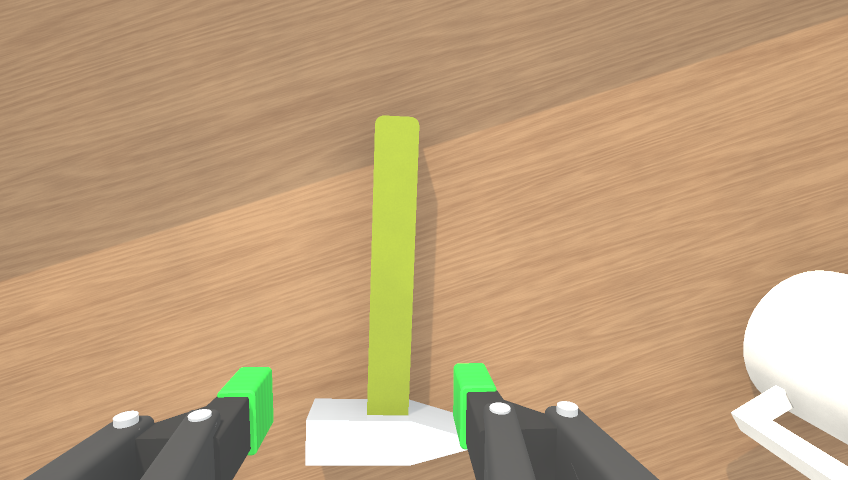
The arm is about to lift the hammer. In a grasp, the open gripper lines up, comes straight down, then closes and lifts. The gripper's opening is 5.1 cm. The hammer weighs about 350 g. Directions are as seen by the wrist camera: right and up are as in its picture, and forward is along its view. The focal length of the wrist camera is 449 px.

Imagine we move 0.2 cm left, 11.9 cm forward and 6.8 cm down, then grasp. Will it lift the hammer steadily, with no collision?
No.

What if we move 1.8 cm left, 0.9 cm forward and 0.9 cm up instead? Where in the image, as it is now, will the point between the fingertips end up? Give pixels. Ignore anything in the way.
(308, 353)

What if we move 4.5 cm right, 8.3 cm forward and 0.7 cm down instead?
(483, 348)
